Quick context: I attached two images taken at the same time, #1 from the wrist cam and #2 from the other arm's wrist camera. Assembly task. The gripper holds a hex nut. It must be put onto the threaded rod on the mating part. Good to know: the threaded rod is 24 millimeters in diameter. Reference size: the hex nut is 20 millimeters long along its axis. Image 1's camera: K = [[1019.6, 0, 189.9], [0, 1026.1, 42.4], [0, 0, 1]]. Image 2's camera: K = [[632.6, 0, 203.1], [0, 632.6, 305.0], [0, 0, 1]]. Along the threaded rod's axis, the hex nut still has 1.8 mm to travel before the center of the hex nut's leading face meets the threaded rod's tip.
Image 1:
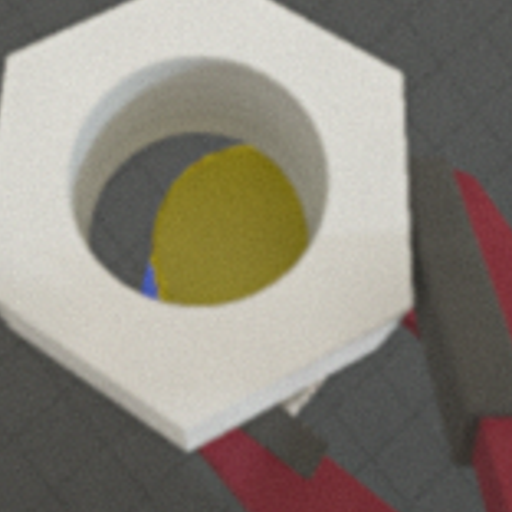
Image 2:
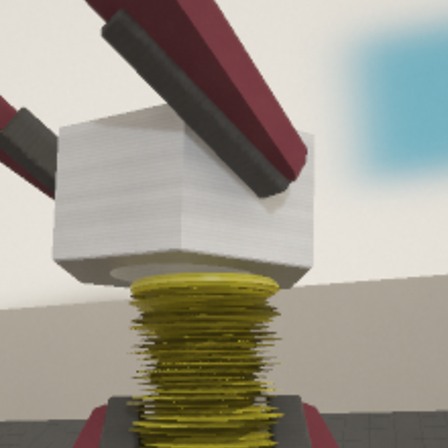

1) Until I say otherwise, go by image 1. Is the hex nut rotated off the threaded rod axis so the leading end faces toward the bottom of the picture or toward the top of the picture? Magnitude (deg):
down, 2°
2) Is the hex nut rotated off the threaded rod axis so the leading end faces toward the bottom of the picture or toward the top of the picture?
down
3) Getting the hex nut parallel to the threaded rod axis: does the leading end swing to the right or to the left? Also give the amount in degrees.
right, 1°
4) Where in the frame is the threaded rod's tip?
[254, 241]
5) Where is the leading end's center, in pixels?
[198, 235]
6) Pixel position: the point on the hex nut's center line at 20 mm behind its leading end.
[198, 175]
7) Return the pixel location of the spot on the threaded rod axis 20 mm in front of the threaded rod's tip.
[262, 190]
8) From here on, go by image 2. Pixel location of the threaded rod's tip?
[204, 283]
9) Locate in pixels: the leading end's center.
[184, 276]
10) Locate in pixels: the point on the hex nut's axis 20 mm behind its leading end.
[188, 158]
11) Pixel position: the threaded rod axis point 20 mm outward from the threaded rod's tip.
[203, 158]
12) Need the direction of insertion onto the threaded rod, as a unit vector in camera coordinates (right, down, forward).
[0.01, 0.99, -0.10]
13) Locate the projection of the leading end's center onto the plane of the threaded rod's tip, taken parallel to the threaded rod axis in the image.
[184, 287]
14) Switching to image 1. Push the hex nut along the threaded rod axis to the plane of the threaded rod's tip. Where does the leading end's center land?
[198, 239]
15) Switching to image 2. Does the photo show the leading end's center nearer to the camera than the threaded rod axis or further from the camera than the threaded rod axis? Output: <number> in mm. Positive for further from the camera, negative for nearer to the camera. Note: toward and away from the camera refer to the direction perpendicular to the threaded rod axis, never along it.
5.4
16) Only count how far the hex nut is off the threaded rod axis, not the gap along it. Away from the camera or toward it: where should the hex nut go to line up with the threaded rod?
Toward it
